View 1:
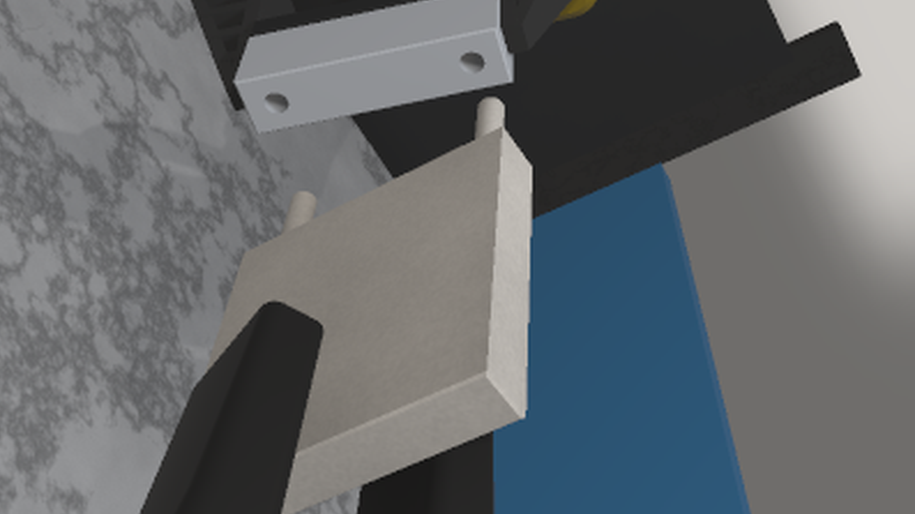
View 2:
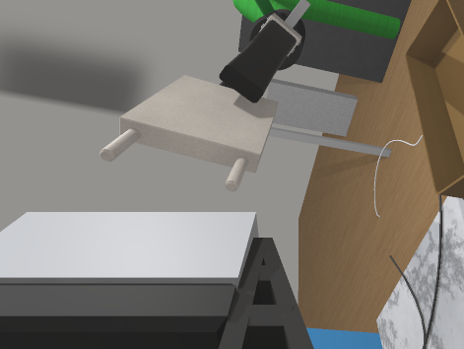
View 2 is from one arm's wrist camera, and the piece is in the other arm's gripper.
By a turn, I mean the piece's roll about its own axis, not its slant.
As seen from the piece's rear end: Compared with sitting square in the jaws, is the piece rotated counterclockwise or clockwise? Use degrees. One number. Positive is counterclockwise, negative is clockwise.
-22.9
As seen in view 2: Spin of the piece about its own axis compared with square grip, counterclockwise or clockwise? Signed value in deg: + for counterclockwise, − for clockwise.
22.9
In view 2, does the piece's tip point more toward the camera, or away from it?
toward
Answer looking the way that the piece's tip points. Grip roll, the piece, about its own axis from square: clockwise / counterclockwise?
clockwise
